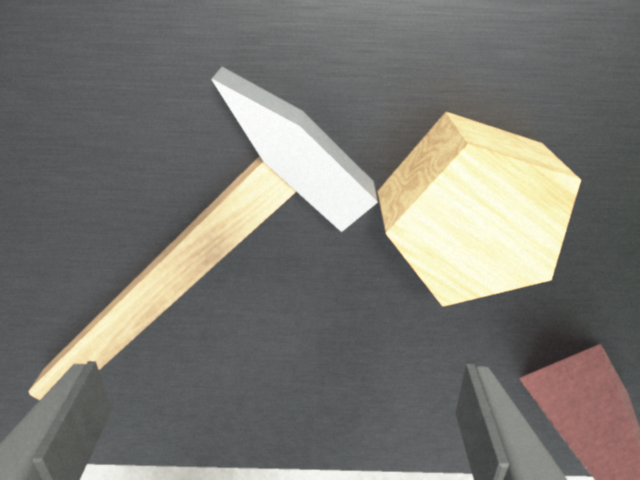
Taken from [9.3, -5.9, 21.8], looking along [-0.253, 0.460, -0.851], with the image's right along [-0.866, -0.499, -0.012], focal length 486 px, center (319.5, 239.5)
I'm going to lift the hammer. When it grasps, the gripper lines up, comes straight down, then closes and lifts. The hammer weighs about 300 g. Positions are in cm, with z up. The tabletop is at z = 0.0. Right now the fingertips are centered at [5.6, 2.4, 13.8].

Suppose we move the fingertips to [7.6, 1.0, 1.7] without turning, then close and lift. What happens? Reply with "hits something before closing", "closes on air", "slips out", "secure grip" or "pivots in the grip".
secure grip
